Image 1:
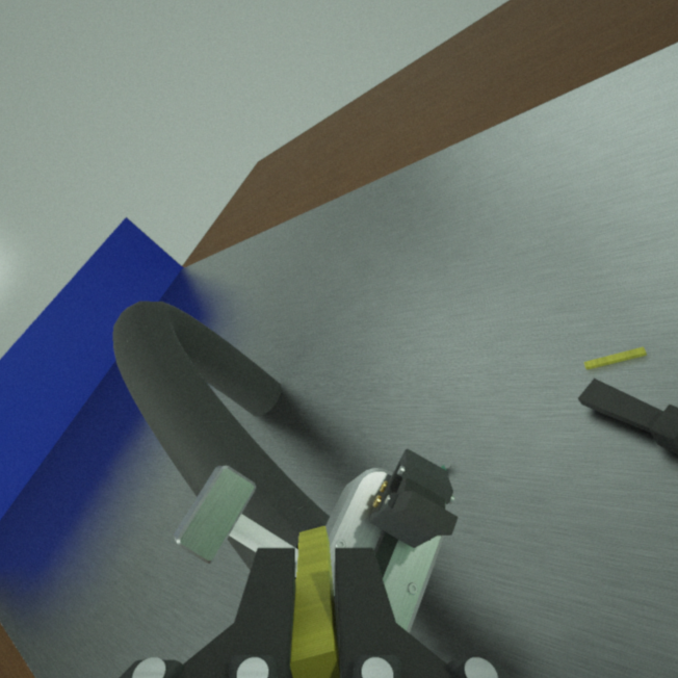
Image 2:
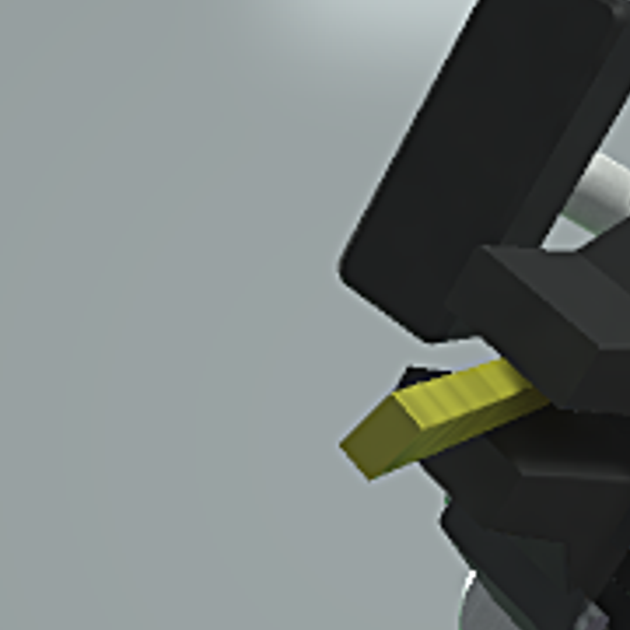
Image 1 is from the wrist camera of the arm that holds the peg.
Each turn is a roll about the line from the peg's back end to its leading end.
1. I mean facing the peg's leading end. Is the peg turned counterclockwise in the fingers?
no
